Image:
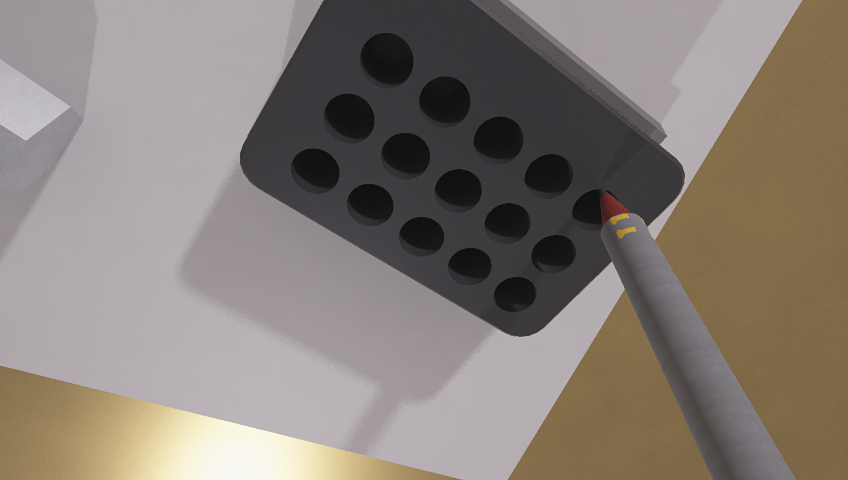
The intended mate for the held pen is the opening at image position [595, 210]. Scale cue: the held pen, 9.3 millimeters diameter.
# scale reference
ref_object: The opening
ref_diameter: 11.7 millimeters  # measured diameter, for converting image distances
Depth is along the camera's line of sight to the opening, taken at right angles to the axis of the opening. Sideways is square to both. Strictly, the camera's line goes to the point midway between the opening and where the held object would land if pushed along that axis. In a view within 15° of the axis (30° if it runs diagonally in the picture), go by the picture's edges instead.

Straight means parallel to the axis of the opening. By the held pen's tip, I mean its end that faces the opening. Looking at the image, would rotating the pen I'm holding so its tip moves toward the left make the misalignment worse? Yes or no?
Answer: No

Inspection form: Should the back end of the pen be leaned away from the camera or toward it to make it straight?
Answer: The back end should be leaned 8° toward the camera.

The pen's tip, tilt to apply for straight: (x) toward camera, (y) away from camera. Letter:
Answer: y

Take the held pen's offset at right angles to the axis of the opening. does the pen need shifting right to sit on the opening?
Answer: no

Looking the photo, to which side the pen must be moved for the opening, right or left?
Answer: Left

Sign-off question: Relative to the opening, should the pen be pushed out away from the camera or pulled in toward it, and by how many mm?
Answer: Out away from the camera, 5 mm

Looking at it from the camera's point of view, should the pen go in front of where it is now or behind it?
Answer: behind
